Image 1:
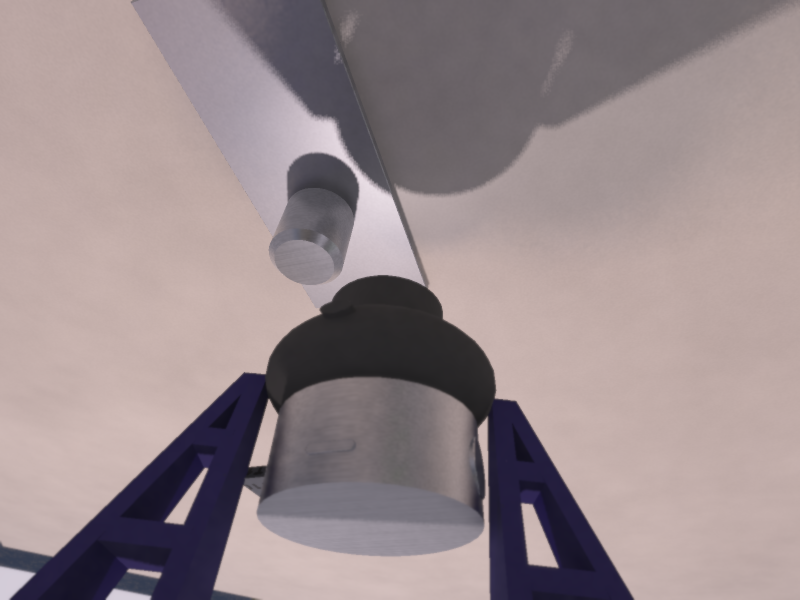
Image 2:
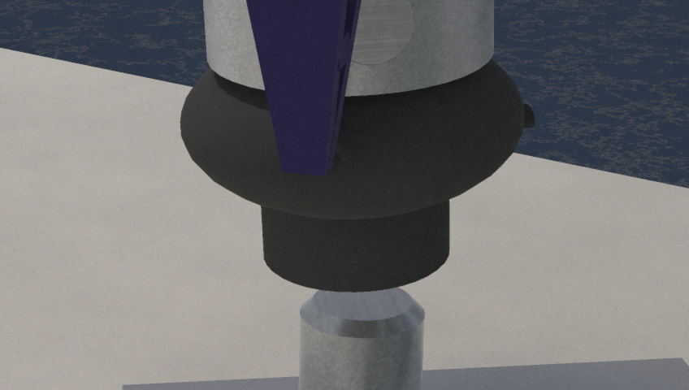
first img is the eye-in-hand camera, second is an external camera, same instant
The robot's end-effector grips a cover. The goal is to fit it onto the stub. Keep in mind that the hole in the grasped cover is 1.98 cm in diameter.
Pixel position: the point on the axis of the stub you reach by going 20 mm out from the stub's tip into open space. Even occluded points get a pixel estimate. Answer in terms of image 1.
(284, 321)
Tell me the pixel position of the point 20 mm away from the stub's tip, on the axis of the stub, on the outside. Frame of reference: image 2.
(365, 178)
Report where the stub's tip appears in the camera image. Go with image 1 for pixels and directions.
(304, 263)
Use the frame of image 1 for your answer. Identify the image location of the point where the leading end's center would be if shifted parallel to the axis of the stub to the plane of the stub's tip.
(394, 263)
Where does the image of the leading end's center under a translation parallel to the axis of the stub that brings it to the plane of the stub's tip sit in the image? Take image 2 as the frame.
(353, 365)
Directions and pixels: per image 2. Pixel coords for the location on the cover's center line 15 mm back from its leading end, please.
(353, 150)
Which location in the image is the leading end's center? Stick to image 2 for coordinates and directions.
(356, 252)
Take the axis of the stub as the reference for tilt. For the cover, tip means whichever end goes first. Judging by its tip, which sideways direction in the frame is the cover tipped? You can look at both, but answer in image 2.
Right
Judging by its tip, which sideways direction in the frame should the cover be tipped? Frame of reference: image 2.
Left
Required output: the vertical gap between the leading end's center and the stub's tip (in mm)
17.2
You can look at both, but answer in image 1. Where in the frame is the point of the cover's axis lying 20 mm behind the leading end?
(380, 390)
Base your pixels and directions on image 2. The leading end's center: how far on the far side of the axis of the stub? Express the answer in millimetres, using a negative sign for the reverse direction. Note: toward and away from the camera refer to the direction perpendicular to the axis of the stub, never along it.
-23.3
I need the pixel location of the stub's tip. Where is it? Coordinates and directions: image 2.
(362, 299)
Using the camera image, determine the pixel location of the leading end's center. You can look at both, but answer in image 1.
(386, 313)
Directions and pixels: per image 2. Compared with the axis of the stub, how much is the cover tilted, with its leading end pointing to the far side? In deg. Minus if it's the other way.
3
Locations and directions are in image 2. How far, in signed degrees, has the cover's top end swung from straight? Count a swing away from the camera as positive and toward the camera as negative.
-3°
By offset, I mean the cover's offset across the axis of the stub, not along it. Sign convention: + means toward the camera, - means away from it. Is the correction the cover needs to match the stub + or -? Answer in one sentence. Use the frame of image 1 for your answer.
The correction is -.
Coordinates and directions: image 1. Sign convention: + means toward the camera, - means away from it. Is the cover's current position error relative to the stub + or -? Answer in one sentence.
The error is +.
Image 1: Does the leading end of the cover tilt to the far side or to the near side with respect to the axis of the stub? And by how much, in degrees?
2° to the near side
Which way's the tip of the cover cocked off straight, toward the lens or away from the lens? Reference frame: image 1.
Toward
